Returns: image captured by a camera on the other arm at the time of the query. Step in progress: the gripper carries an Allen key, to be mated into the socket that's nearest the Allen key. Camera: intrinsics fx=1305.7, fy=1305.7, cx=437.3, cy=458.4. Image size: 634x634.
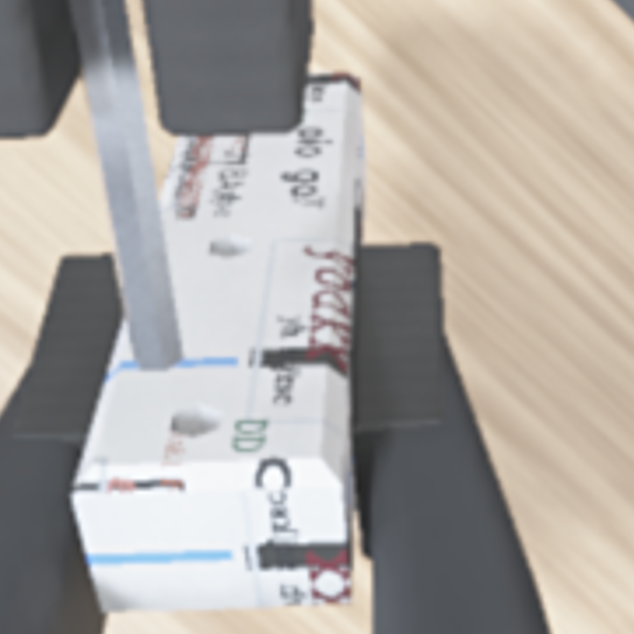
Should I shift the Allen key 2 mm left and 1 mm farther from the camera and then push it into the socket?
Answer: No. That move goes the wrong way. Tilt the Allen key's tail end 2.0° closer to the camera, pivoting on its leading end. Turn it 22.4° clockwise, as seen from its tail end. Move the Allen key 2 mm right and 1 mm farther from the camera. Then push it straight in.
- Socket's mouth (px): (196,421)
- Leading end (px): (159,361)
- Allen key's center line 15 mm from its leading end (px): (130,199)
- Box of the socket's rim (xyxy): [170, 405, 221, 437]
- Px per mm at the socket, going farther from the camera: 6.6
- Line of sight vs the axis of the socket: 54.0°
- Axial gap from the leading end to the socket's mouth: 8 mm
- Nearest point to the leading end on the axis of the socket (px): (183,351)
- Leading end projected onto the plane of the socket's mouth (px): (172,431)
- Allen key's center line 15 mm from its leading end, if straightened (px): (128,202)
